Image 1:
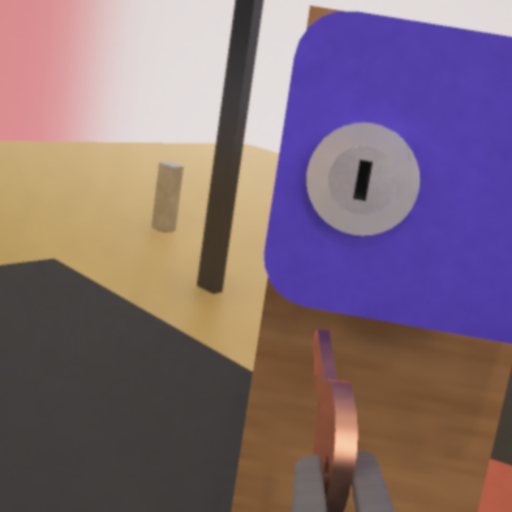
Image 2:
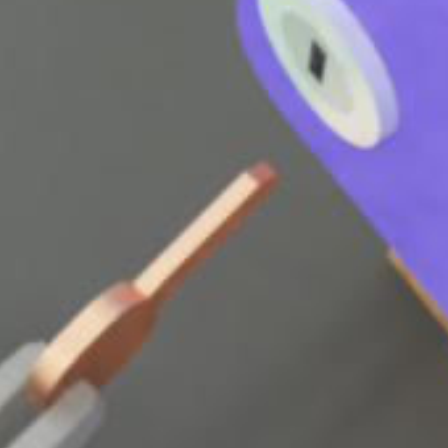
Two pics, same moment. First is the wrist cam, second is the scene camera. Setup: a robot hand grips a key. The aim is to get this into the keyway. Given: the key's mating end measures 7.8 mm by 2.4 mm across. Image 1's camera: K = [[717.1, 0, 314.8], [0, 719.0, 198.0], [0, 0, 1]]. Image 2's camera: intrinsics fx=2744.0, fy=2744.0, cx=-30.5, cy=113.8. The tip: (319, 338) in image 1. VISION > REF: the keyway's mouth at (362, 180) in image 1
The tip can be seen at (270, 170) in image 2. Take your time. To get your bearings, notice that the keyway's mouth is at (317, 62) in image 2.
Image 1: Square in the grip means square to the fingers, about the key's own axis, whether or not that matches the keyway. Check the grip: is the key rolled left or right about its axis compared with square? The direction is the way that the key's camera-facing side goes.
right

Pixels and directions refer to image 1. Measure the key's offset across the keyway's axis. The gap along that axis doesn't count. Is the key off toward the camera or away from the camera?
away from the camera

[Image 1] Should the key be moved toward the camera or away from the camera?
toward the camera

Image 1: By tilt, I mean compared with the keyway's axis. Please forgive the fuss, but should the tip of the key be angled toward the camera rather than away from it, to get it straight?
No

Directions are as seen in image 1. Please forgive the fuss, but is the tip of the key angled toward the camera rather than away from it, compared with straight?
Yes

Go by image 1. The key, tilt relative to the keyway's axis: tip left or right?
left
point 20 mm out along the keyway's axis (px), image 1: (362, 199)
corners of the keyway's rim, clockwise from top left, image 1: (359, 159), (373, 161), (365, 201), (352, 199)
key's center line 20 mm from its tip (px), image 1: (327, 399)
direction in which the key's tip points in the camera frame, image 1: [-0.07, -0.37, 0.93]
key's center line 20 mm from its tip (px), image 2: (158, 284)
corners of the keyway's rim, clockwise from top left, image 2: (312, 37), (327, 54), (322, 86), (307, 69)
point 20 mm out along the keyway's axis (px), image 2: (173, 154)
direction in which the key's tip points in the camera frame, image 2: [0.71, -0.70, 0.11]
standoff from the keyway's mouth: 2 mm
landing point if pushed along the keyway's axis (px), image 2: (282, 163)
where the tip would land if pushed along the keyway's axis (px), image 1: (319, 334)

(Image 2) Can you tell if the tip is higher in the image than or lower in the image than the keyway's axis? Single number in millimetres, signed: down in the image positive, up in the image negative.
8

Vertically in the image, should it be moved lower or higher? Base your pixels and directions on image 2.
Higher
